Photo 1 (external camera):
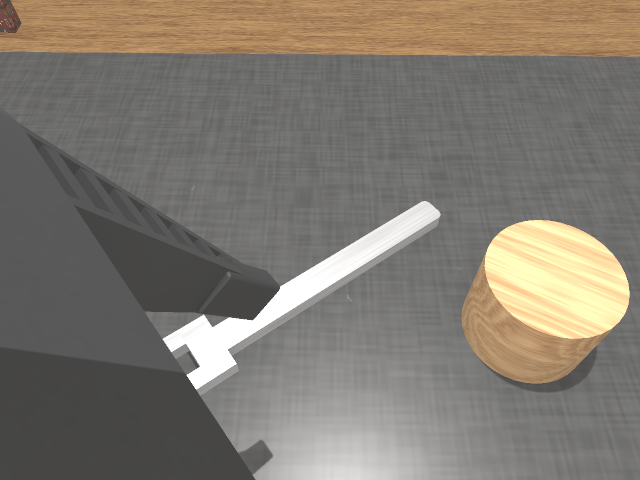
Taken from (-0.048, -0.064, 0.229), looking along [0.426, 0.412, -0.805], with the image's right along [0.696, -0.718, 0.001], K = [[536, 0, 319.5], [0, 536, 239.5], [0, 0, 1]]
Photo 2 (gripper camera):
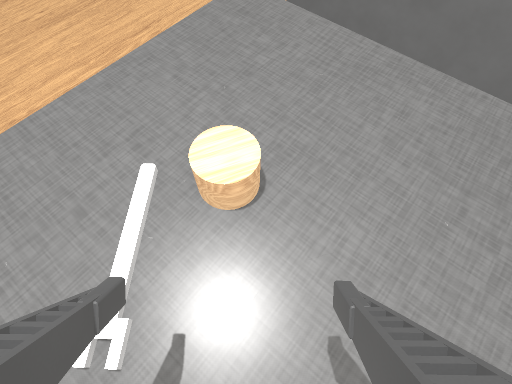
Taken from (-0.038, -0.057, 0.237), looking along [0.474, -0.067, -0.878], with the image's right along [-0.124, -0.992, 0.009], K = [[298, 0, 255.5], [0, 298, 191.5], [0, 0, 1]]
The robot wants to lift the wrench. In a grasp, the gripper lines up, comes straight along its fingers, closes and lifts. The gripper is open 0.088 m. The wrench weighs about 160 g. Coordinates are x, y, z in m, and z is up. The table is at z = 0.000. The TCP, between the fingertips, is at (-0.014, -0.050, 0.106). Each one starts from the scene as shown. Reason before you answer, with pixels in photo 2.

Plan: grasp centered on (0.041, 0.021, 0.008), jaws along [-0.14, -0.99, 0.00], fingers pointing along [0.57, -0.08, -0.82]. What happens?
Open fingertips: (86, 254) and (198, 256)
Their height above the table: 0.008 m
Way in: clear.
The fingers overlap it by 0.004 m from their tips.
Width at the pads: 0.013 m
Once gripped, the pads press on it head-on.
Weight: about 160 g
Center of mass: (125, 259)
The pads can hold that.
Answer: It's held firmly, and lifts cleanly.

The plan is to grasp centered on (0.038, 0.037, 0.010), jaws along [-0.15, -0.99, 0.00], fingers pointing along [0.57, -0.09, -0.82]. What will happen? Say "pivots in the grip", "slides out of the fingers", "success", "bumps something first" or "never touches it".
Open fingertips: (63, 258) and (177, 261)
Their height above the table: 0.010 m
Way in: clear.
The fingers overlap it by 0.001 m from their tips.
Width at the pads: 0.012 m
Once gripped, the pads press on it head-on.
Weight: about 160 g
Center of mass: (125, 259)
The pads can hold that.
Answer: success

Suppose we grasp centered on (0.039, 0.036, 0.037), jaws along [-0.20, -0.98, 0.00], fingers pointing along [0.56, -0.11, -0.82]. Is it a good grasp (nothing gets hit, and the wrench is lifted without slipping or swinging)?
Open fingertips: (45, 243) and (170, 252)
Their height above the table: 0.037 m
Way in: clear.
Between the pads: nothing. They close 0.032 m short of it.
Answer: No.

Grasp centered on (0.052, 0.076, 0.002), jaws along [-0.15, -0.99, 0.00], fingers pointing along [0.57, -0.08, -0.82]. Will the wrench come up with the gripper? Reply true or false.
Open fingertips: (21, 250) and (130, 253)
Their height above the table: 0.002 m
Way in: a finger hits the wrench at (130, 264).
Answer: false
